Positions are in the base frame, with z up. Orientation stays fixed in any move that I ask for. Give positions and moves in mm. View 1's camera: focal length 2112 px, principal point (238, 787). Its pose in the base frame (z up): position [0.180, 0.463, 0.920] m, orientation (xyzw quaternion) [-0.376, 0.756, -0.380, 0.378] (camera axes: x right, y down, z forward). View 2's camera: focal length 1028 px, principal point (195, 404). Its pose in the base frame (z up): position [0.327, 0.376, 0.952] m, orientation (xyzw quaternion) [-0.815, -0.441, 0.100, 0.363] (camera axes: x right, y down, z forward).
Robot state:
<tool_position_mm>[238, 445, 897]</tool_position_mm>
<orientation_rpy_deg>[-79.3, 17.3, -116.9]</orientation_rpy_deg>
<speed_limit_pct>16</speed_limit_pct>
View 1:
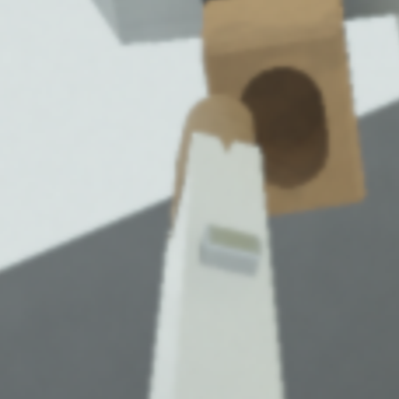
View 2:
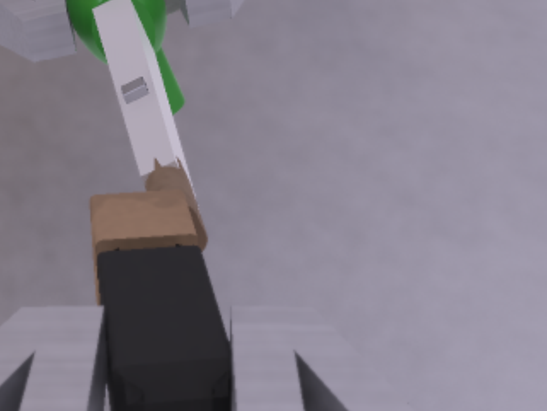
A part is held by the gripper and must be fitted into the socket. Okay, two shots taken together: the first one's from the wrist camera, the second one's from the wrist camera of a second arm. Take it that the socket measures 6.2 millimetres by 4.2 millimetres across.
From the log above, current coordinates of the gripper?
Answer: [238, 445, 897]

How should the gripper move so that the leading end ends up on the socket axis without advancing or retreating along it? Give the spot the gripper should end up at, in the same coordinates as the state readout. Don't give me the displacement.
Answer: [236, 442, 896]
